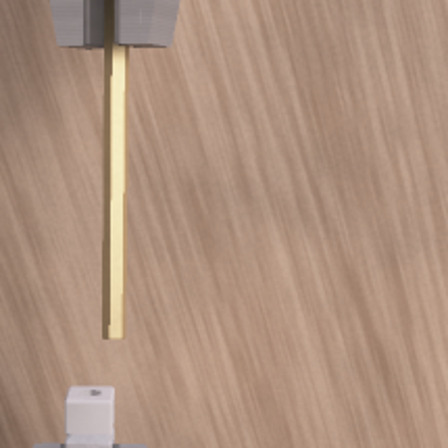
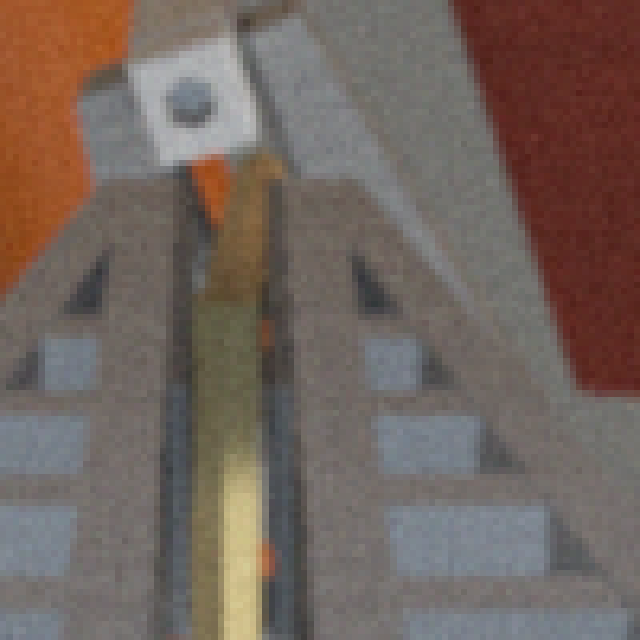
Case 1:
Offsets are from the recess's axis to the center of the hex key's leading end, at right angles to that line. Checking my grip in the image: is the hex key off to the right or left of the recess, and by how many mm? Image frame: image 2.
Right, 4 mm

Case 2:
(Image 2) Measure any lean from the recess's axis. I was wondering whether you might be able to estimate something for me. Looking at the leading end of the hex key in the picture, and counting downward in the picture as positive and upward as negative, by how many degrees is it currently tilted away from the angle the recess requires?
+8°

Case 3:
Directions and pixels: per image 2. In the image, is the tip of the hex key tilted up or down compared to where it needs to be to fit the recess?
down

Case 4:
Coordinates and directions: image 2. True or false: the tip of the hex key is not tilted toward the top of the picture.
True

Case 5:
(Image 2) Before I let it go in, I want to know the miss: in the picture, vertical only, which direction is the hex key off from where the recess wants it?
Down

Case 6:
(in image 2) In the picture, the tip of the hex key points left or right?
right

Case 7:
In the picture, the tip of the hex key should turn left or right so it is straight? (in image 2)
left
